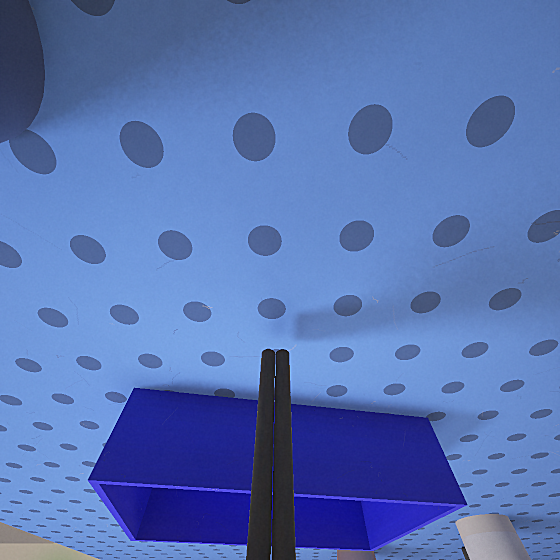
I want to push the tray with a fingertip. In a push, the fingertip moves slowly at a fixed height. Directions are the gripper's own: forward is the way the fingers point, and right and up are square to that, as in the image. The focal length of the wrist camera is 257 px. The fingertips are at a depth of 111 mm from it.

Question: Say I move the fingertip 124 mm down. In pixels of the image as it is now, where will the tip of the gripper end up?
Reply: (273, 470)

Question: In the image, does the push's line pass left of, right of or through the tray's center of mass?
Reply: Through it

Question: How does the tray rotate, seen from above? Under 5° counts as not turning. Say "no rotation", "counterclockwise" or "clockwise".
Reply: no rotation
